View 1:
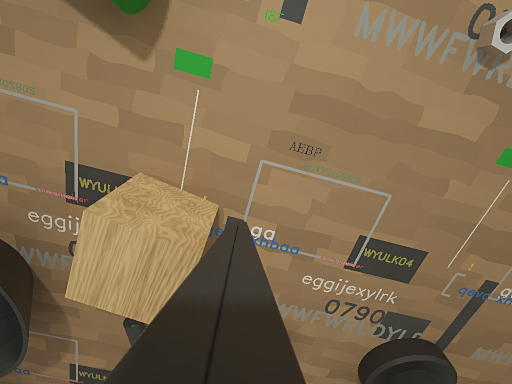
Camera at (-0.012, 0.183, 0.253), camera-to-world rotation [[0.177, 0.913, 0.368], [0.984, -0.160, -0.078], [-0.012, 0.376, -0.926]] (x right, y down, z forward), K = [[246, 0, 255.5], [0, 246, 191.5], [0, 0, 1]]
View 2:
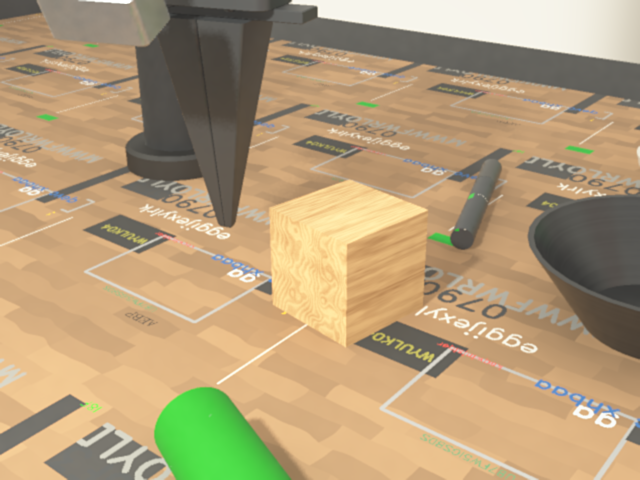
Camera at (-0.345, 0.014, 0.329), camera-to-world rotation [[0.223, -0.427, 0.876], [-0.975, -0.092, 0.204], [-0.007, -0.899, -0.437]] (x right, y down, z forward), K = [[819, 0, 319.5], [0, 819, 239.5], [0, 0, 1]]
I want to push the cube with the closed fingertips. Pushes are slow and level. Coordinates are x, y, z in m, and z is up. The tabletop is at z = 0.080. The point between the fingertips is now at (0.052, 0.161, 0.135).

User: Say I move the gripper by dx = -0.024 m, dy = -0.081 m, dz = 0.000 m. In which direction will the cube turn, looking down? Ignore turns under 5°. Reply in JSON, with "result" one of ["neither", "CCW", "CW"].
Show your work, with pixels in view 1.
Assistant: The push goes from (238, 224) to (83, 207).
In view 1, it goes mostly left.
The center of mass is at (152, 245). Projected to the push's height, it's at (137, 267).
The push's line passes above the center of mass.
Pushing left, above the center of mass, turns it counterclockwise.
Answer: {"result": "CCW"}

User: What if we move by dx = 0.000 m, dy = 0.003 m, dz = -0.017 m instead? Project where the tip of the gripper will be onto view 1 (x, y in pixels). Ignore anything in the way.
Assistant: (246, 209)

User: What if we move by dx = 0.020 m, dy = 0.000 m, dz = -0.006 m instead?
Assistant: (246, 248)

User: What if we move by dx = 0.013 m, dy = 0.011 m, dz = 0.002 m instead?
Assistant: (261, 243)

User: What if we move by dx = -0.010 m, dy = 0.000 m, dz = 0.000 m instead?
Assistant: (235, 208)

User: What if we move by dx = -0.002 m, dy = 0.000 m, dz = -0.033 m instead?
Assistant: (242, 196)

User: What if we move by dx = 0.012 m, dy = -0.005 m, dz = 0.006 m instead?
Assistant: (234, 249)

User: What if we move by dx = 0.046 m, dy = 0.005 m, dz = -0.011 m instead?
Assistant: (262, 274)
